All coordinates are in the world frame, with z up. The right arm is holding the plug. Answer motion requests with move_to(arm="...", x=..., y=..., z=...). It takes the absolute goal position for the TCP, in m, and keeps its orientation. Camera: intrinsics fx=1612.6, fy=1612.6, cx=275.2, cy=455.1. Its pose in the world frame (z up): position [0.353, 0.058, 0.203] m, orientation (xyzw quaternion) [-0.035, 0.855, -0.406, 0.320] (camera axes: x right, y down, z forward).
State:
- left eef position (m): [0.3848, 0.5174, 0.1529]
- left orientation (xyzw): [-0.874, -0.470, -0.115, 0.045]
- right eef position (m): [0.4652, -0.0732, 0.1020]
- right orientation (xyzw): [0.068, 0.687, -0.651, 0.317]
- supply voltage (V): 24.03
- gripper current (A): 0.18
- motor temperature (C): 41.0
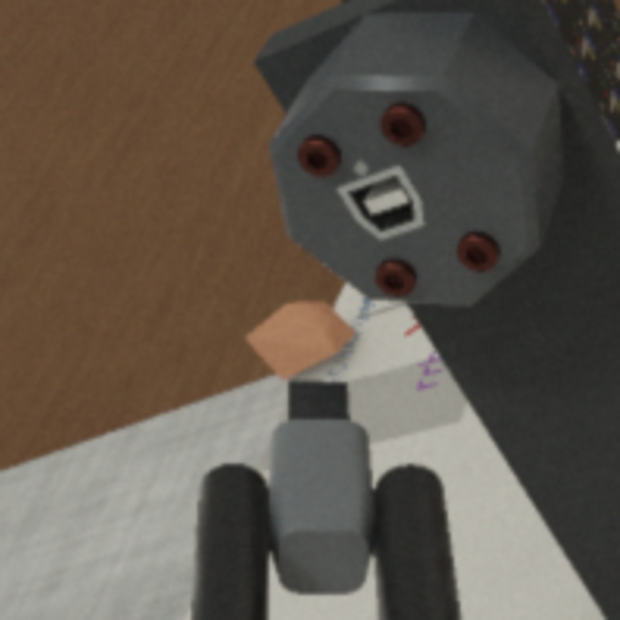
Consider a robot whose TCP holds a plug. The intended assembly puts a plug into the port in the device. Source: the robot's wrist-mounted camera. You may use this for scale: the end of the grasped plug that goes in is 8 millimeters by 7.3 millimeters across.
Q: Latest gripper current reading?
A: 0.18 A

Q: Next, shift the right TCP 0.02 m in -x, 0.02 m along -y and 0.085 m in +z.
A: move_to(arm="right", x=0.4452, y=-0.0932, z=0.1870)

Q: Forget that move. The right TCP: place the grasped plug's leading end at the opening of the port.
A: move_to(arm="right", x=0.4604, y=-0.1065, z=0.1102)
